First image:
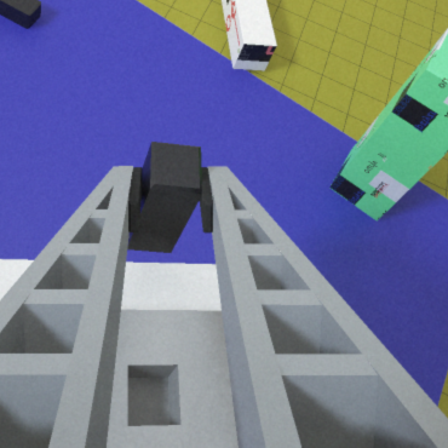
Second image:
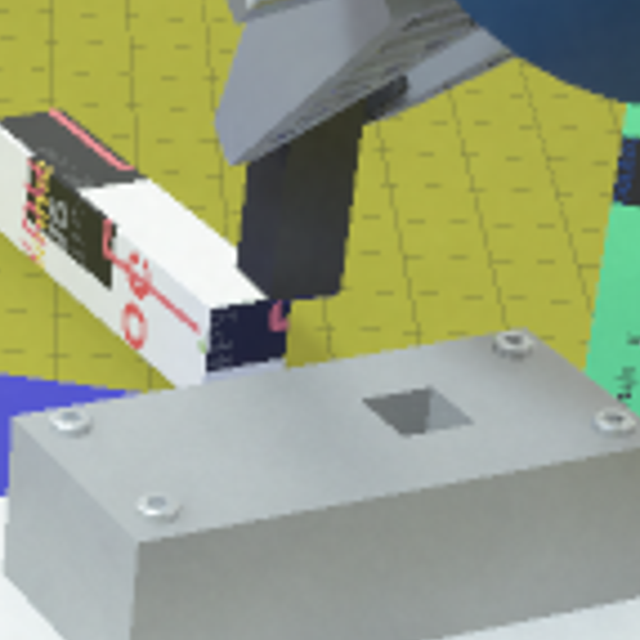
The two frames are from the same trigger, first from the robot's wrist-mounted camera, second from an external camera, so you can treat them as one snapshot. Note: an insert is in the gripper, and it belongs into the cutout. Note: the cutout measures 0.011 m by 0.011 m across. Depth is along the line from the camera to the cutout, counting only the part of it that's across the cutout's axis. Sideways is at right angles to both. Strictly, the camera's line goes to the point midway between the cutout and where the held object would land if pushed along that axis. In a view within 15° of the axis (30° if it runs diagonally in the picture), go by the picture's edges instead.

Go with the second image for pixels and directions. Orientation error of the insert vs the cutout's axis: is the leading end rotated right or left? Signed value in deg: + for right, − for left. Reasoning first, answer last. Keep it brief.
Leading end at (287, 285)
20 mm back along its center line: (304, 148)
If it were straight, that would be at (302, 148)
The difference has a component of 2.1 px right
At about 7.53 px/mm, that's 2.1 / 7.53 = 0.3 mm
Its back end leans asin(0.3 / 20) = 1° that way, so its leading end points left
Answer: -1
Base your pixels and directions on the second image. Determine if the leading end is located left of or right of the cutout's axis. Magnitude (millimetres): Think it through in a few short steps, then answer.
Leading end at (287, 285), cutout at (417, 411)
Gap along the axis ≈ 2.8 mm
Pushed straight in, it lands at (285, 304)
Its miss has a component of 144.1 px left
Scale that way ≈ 7.54 px/mm
Offset = 144.1 / 7.54 = 19.1 mm
Answer: left, 19.1 mm
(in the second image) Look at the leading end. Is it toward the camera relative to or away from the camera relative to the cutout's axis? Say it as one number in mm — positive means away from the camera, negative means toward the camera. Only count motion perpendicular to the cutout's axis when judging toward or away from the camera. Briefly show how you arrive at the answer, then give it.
The second image: leading end at (287, 285), cutout at (417, 411)
The first image: leading end at (148, 230), cutout at (153, 394)
Let g be the gap along the axis, d the offset away from the second image's camera, and s the offset to the right in the second image
s ≈ -19.1 mm
In the second image it looks 14.8 mm out along the axis: 0.9 g + 0.44 d + 0.01 s = 14.8
In the first image it looks 24.0 mm out along the axis: 0.25 g + 0.95 d + 0.18 s = 24.0
Solving: g = 2.9 mm, d = 28.1 mm
Answer: 28.1
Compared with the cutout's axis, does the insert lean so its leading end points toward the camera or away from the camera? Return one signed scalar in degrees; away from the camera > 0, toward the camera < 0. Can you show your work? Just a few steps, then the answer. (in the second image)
If it were straight, the insert would be seen about 65° from end-on
It's seen about 65° from end-on
Its back end leans 65 - 65 = 0°
Answer: 0
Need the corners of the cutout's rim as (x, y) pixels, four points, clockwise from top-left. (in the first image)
(127, 365), (178, 364), (180, 425), (127, 426)
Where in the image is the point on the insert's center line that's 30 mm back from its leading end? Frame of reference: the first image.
(174, 172)
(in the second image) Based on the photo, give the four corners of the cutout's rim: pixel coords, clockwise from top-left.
(359, 399), (432, 386), (476, 423), (403, 436)
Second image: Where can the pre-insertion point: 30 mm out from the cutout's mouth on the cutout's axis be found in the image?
(446, 196)
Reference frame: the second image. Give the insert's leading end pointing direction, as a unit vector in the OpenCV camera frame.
[-0.06, 0.83, 0.56]
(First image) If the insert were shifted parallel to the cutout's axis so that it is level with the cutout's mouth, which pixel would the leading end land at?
(147, 235)
